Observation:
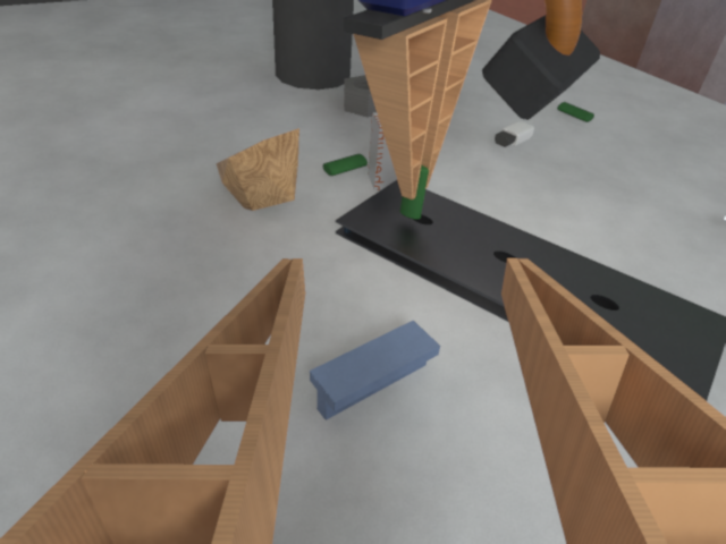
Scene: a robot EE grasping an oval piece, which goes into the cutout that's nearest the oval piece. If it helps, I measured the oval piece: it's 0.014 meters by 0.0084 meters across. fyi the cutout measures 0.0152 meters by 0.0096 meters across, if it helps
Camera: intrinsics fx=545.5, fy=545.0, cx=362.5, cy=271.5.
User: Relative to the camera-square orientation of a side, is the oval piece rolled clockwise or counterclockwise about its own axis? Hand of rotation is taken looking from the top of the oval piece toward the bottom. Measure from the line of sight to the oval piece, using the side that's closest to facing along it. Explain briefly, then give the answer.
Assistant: Across its bottom, its midline runs from (401, 212) to (418, 219)
Square to the camera, that would run from (400, 214) to (419, 217)
So it's rolled about 28° clockwise
Final answer: clockwise
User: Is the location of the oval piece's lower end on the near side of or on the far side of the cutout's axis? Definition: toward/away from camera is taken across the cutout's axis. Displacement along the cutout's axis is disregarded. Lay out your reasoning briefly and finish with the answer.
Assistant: Bottom at (409, 215), cutout at (421, 219)
Gap along the axis ≈ 4.6 mm
Pushed straight in, it lands at (408, 222)
Its miss has a component of 4.5 px to the near side
Scale that way ≈ 0.92 px/mm
Offset = 4.5 / 0.92 = 4.9 mm
Final answer: near side
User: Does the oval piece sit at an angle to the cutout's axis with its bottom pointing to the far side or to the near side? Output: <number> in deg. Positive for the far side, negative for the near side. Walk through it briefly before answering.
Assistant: Bottom at (409, 215)
10 mm back along its center line: (412, 200)
If it were straight, that would be at (411, 201)
The difference has a component of 1.4 px to the far side
At about 0.9 px/mm, that's 1.4 / 0.9 = 1.6 mm
Its top leans asin(1.6 / 10) = 9° that way, so its bottom points to the near side
Final answer: -9
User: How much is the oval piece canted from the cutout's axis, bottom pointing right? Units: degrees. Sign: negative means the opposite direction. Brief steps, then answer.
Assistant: Bottom at (409, 215)
10 mm back along its center line: (412, 200)
If it were straight, that would be at (411, 201)
The difference has a component of 0.5 px right
At about 1.7 px/mm, that's 0.5 / 1.7 = 0.3 mm
Its top leans asin(0.3 / 10) = 2° that way, so its bottom points left
Final answer: -2
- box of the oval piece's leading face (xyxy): [401, 212, 418, 219]
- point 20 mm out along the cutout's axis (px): (426, 191)
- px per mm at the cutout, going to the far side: 0.9
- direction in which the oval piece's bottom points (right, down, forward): [-0.11, 0.85, 0.52]
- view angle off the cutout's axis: 57°
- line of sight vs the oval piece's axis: 65°
